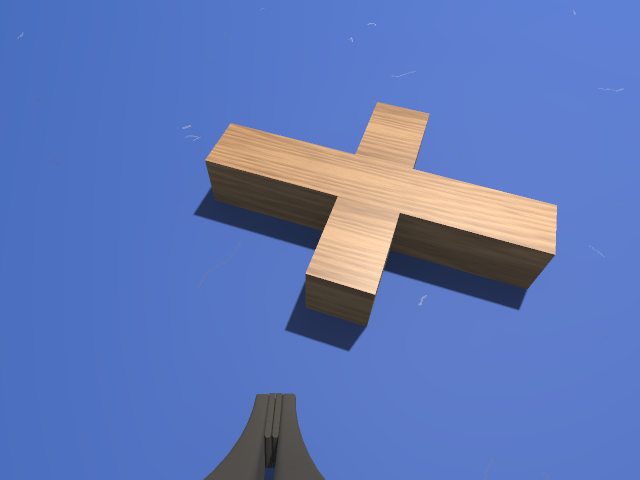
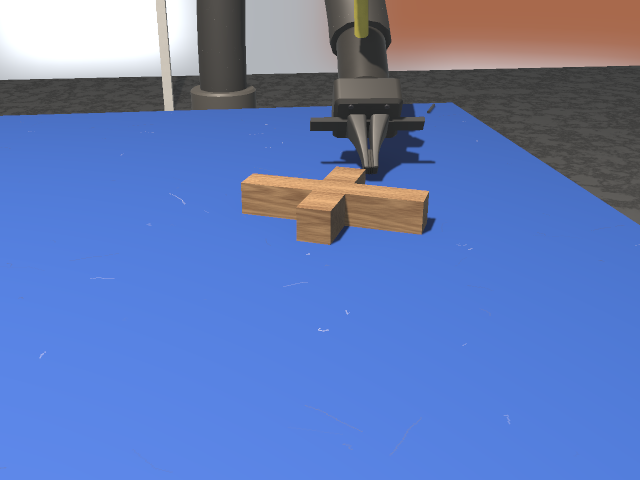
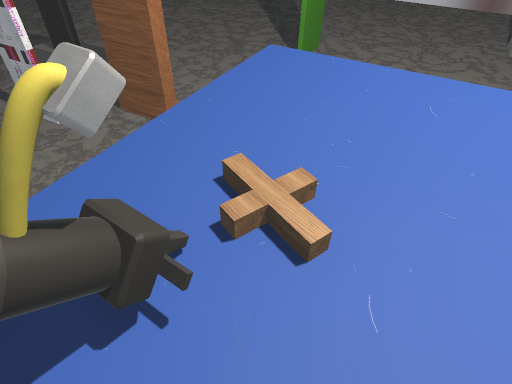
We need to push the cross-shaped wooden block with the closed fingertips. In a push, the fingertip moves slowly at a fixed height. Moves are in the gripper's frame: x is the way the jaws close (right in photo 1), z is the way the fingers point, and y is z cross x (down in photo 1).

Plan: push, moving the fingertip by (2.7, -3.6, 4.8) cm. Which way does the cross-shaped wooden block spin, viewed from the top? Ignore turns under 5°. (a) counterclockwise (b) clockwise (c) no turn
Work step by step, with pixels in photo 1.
The push goes from (276, 407) to (348, 259).
In photo 1, it goes mostly up.
The center of mass is at (372, 202).
The push's line passes through the center of mass.
Pushing up, through the center of mass, slides it with almost no turn.
Answer: c

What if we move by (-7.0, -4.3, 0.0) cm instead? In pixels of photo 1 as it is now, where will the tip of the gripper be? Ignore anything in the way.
(44, 288)
